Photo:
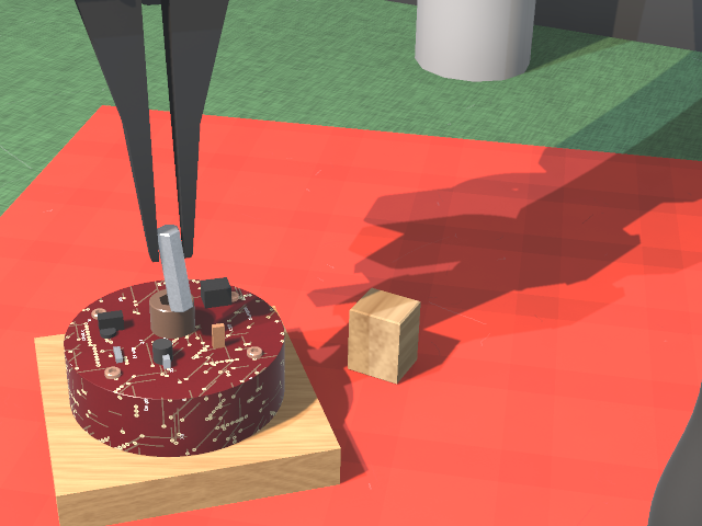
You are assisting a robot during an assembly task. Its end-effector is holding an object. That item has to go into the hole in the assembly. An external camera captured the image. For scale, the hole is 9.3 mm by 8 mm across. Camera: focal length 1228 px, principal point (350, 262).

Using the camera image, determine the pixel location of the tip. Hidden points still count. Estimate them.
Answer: (181, 307)

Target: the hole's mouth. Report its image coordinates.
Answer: (171, 299)

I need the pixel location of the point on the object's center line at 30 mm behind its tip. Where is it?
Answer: (167, 230)

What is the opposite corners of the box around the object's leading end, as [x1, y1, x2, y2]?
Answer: [171, 302, 191, 312]

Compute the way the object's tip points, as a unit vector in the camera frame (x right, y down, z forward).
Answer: [0.09, 0.88, 0.47]

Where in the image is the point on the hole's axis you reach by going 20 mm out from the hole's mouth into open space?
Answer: (168, 250)

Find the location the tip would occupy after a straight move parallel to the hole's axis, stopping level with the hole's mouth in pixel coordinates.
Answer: (181, 314)

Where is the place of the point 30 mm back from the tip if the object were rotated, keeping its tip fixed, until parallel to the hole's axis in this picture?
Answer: (177, 231)

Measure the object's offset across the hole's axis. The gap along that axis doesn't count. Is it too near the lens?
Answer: Yes

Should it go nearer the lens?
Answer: No

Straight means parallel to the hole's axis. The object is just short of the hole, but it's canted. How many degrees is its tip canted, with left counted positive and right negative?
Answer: -6.6°

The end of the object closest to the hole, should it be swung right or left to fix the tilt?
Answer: It should be swung left.

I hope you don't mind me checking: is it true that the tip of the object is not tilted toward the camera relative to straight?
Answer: No

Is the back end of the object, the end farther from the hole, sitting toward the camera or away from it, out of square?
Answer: Away from it

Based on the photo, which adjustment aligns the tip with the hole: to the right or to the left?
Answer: left

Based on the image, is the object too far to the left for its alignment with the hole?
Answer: No
